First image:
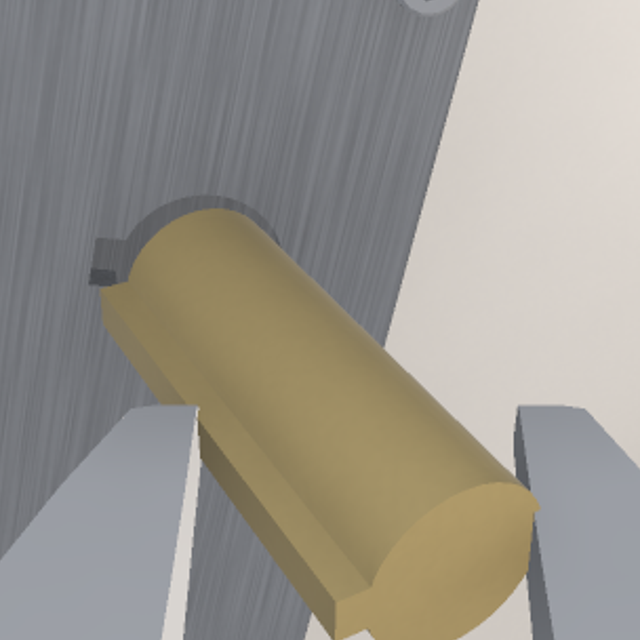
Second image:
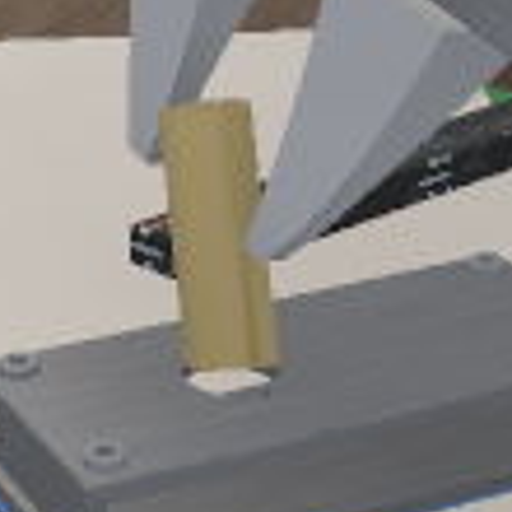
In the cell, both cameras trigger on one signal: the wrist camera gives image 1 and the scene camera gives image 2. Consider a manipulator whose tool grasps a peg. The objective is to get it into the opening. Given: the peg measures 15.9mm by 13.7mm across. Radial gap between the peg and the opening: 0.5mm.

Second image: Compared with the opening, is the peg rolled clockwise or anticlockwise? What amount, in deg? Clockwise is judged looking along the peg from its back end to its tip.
13 deg anticlockwise
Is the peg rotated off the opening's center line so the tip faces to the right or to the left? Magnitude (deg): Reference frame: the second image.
8 deg right
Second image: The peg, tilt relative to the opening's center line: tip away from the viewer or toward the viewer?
Toward
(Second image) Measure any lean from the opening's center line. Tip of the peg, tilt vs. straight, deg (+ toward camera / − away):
15°
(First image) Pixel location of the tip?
(200, 279)
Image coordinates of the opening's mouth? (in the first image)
(201, 271)
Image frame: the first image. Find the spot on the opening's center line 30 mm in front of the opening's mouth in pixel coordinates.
(264, 474)
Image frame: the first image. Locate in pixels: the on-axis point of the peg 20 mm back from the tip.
(312, 406)
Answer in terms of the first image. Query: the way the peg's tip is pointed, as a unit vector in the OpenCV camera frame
[-0.51, -0.47, 0.72]
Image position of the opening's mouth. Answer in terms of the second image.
(230, 371)
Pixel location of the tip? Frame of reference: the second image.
(230, 360)
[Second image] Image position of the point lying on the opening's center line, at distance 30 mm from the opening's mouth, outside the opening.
(236, 191)
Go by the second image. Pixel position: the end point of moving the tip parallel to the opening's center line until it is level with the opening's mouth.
(230, 373)
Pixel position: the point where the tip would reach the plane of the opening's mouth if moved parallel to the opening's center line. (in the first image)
(197, 268)
